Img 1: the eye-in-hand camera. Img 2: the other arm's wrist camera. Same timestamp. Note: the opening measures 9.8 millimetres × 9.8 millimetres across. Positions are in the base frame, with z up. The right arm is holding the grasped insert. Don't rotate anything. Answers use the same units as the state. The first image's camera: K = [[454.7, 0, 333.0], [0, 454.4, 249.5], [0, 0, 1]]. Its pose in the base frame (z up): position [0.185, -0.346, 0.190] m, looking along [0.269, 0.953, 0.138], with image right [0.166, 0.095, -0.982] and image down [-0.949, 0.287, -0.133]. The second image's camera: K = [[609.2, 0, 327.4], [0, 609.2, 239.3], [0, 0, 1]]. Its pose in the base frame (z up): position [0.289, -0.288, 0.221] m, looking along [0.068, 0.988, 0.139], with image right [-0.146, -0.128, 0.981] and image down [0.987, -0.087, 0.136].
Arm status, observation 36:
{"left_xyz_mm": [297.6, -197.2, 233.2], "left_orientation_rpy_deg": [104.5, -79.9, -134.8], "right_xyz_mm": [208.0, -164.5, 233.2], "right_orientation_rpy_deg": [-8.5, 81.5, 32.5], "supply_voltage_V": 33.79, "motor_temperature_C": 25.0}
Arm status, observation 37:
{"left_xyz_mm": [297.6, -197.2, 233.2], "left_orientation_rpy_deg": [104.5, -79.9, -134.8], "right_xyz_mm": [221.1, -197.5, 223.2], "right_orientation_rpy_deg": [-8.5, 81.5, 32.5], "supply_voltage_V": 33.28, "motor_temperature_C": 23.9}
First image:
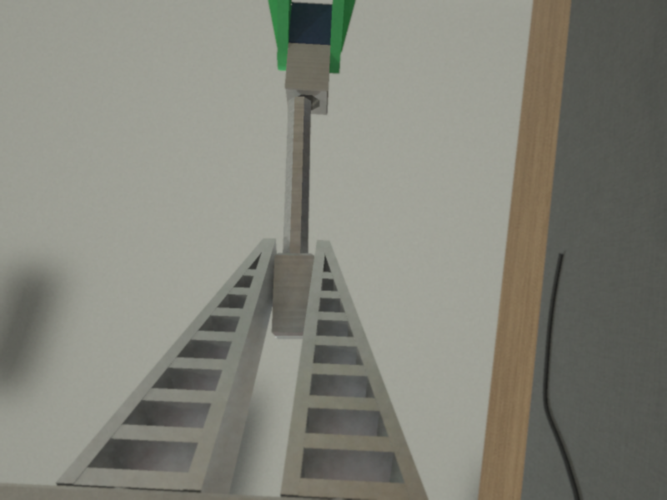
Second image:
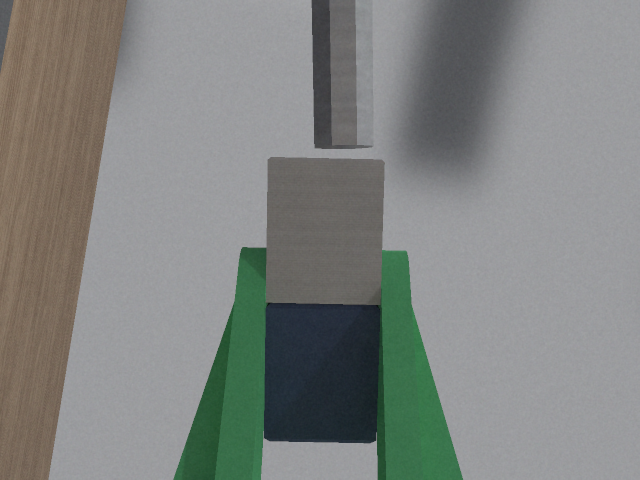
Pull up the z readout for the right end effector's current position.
223.2 mm
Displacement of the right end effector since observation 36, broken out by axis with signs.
[13.1, -33.0, -10.0]
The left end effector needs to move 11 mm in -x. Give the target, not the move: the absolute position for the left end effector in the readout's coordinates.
[286.6, -197.2, 233.2]
